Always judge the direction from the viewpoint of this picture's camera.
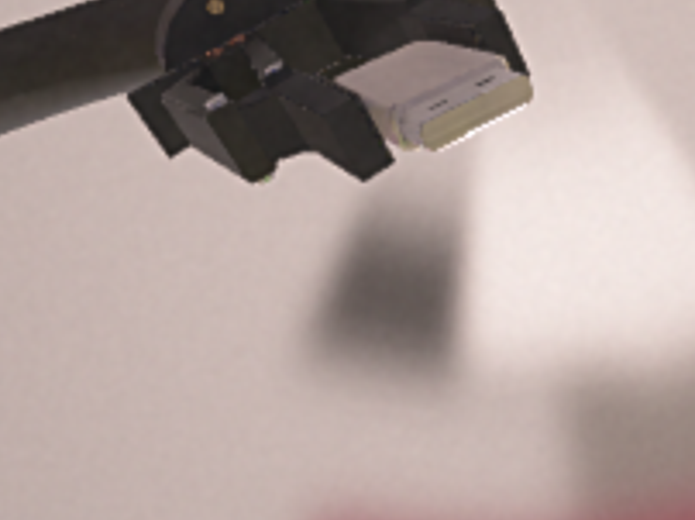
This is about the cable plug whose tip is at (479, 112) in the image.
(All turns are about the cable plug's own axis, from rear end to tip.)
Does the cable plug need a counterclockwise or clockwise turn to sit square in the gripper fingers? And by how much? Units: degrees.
Counterclockwise, 6°
